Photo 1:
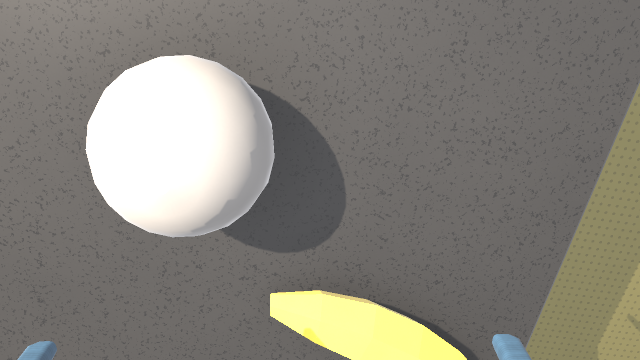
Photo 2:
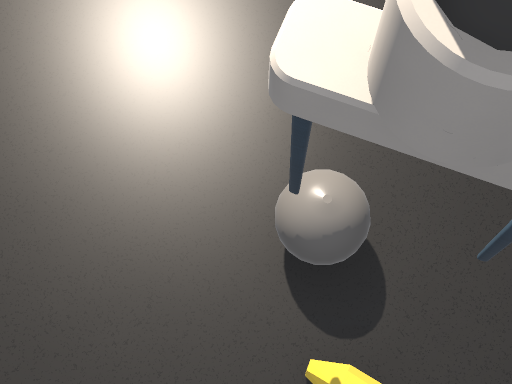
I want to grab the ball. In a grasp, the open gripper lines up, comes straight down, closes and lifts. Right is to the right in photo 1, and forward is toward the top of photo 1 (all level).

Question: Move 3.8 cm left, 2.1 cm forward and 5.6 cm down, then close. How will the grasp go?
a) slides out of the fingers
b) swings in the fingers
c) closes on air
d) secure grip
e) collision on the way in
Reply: a

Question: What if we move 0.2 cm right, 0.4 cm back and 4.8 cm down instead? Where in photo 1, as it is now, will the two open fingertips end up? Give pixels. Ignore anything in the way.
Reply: [133, 249] and [448, 244]
